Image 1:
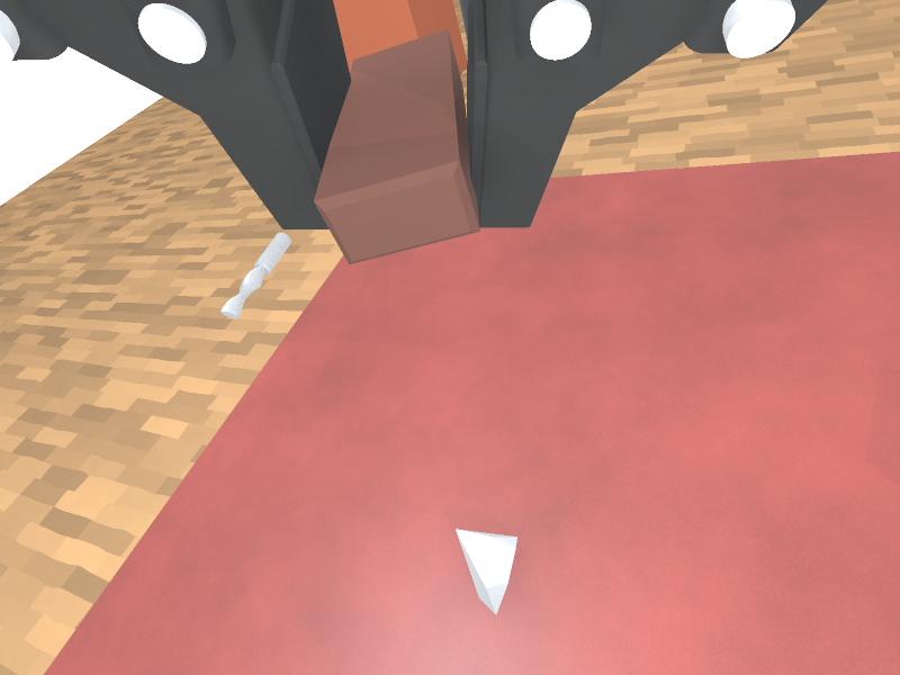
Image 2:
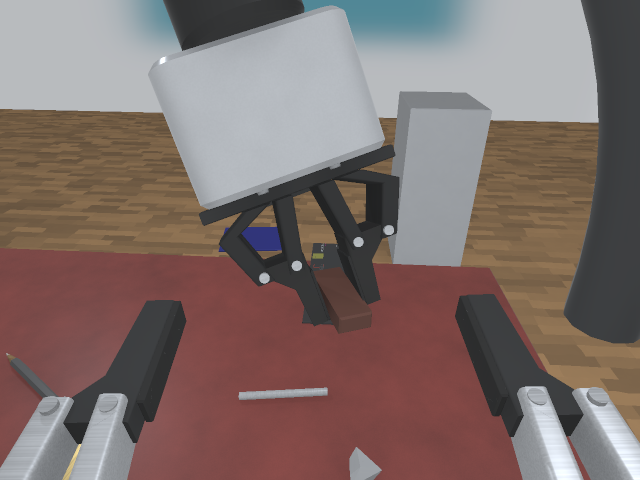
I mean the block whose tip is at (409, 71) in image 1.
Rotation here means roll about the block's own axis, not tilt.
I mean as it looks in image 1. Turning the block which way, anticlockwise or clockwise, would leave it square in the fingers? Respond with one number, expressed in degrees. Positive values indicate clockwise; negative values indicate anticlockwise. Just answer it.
15
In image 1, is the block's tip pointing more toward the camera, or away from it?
away
